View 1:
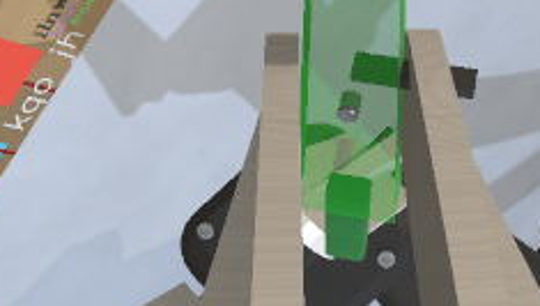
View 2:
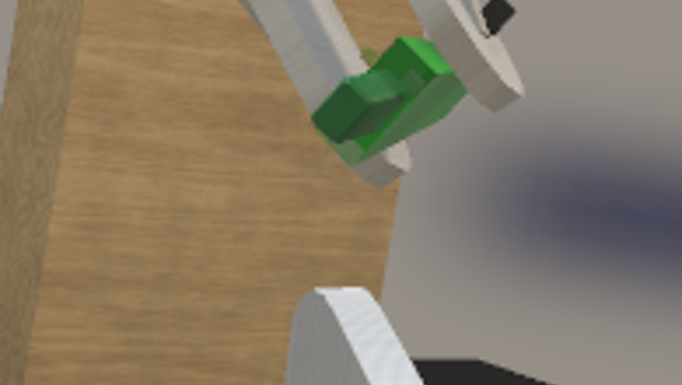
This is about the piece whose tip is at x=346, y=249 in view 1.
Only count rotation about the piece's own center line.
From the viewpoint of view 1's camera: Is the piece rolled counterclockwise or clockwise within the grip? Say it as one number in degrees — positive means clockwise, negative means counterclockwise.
13.6

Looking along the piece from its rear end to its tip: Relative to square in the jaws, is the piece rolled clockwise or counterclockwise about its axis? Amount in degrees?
Clockwise, 13.6°
